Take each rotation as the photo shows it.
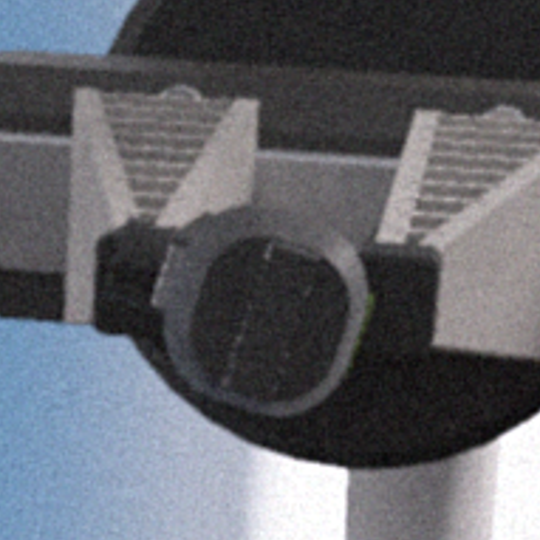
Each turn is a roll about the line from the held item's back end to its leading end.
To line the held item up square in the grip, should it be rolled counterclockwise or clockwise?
Counterclockwise
